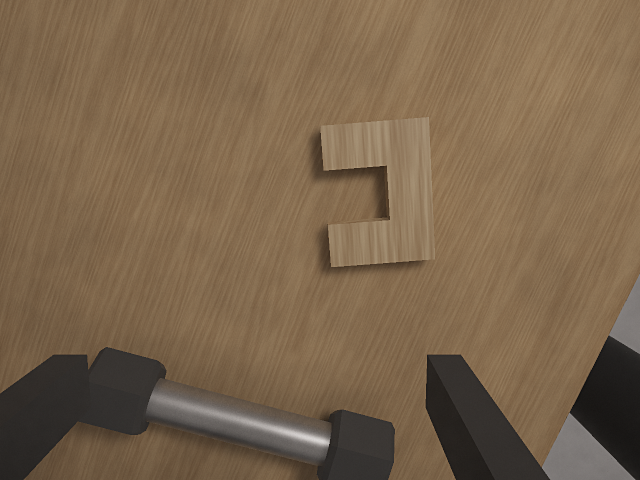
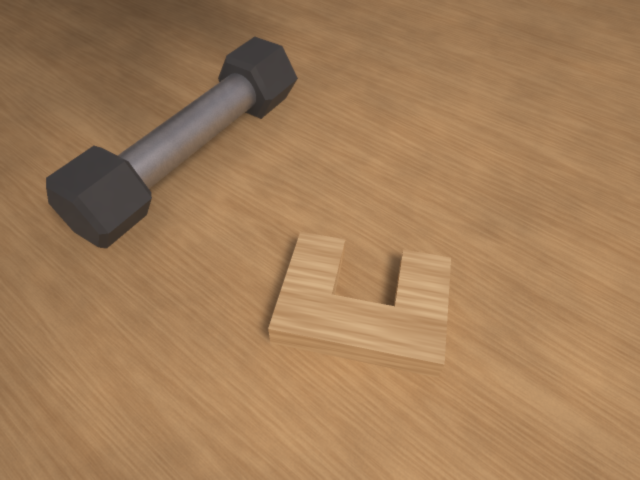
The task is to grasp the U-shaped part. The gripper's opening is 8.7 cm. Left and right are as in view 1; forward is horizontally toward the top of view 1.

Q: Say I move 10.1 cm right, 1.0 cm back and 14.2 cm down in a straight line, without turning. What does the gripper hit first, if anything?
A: Nothing
